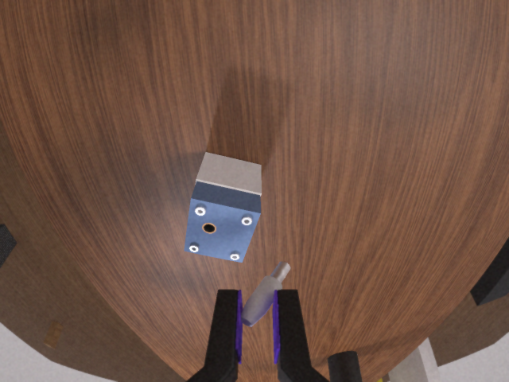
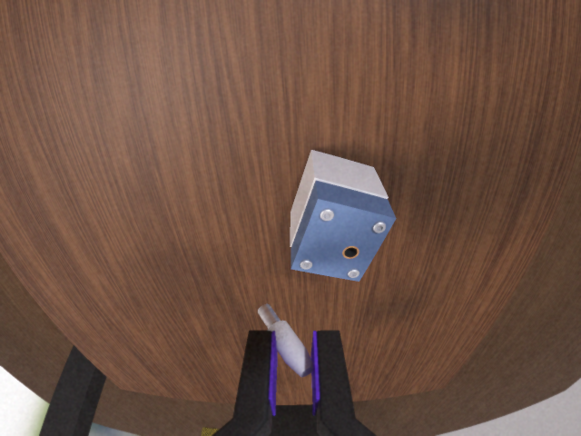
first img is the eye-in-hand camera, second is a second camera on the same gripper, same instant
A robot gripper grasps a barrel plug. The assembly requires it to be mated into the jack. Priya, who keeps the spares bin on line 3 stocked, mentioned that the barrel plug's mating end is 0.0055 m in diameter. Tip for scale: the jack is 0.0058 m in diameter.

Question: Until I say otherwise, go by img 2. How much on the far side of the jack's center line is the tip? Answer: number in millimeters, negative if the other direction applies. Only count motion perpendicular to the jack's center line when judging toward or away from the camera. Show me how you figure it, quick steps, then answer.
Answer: Img 2: tip at (263, 307), jack at (350, 252)
Img 1: tip at (285, 264), jack at (209, 228)
Let g be the gap along the axis, d the offset away from img 2's camera, and s the offset to the right in img 2
s ≈ -36.5 mm
In img 2 it looks 14.1 mm out along the axis: 0.69 g + 0.71 d + 0.14 s = 14.1
In img 1 it looks 9.2 mm out along the axis: 0.7 g - 0.67 d + 0.23 s = 9.2
Solving: g = 26.4 mm, d = 1.4 mm
Answer: +1.4
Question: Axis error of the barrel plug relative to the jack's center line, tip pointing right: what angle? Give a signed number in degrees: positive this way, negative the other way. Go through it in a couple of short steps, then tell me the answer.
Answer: Tip at (263, 307)
30 mm back along its center line: (305, 369)
If it were straight, that would be at (257, 380)
The difference has a component of 47.8 px right
At about 3.11 px/mm, that's 47.8 / 3.11 = 15.4 mm
Its rear end leans asin(15.4 / 30) = 31° that way, so its tip points left
Answer: -31
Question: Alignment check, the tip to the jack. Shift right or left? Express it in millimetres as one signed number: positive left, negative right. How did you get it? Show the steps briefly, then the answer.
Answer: Tip at (263, 307), jack at (350, 252)
Gap along the axis ≈ 26.4 mm
Pushed straight in, it lands at (267, 259)
Its miss has a component of 84.1 px left
Scale that way ≈ 2.3 px/mm
Offset = 84.1 / 2.3 = 36.6 mm
Answer: -36.6
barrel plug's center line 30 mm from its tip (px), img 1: (247, 319)
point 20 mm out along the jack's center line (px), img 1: (203, 258)
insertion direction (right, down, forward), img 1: [0.00, -0.59, 0.80]
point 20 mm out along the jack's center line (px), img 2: (357, 287)
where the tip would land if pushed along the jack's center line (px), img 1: (281, 222)
